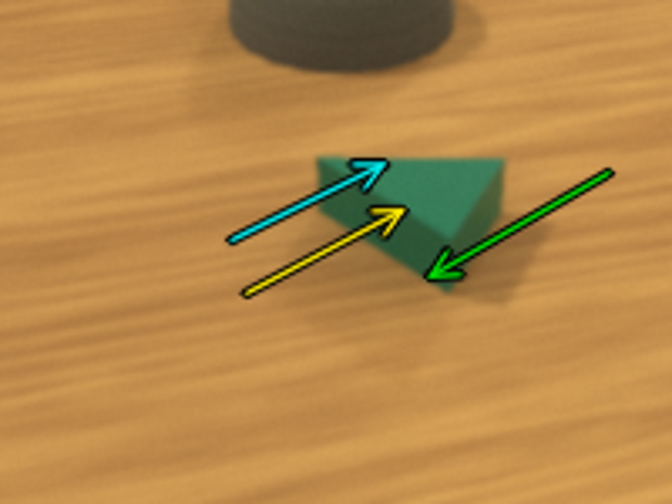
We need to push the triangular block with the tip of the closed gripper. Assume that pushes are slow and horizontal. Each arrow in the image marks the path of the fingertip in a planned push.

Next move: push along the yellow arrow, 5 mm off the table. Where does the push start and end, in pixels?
From (246, 293) to (402, 210)

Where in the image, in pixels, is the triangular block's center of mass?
(423, 210)

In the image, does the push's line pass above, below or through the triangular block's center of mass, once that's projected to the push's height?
Above it

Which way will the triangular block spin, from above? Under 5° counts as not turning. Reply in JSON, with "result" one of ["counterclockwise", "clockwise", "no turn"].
{"result": "clockwise"}
